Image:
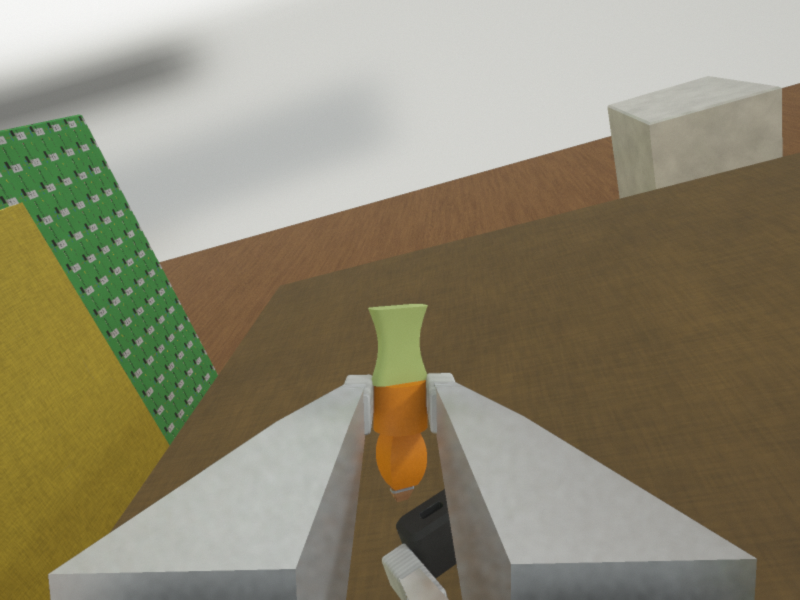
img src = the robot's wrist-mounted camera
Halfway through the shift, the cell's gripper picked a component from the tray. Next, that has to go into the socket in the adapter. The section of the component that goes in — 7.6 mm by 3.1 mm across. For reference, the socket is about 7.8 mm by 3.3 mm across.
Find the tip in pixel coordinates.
[402, 499]
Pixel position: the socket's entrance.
[431, 509]
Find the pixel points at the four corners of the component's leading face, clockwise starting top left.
[395, 500], [406, 497], [408, 499], [397, 502]
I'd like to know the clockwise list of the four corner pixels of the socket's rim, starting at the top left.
[418, 514], [438, 500], [444, 505], [423, 519]
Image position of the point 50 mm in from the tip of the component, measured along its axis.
[399, 346]
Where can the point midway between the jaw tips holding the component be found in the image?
[399, 391]
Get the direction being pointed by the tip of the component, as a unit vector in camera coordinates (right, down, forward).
[0.02, 0.99, 0.11]
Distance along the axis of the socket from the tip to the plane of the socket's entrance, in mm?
0.8 mm
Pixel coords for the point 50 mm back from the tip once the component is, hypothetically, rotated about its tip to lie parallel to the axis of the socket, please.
[350, 361]
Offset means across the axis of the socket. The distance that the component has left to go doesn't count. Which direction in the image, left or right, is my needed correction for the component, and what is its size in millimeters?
Right, 7.5 mm
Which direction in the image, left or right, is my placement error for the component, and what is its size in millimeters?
Left, 7.5 mm
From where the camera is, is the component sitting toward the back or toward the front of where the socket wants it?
back
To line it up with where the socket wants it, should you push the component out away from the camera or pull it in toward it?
Pull in
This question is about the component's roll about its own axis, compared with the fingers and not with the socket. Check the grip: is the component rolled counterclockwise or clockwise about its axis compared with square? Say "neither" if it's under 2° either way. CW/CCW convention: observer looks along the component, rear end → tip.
Counterclockwise
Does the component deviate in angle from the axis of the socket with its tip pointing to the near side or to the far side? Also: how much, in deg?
Near side, 5.6°
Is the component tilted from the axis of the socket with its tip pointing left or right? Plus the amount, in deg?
Left, 18.0°
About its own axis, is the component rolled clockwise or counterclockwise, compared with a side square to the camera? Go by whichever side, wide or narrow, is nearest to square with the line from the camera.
Counterclockwise
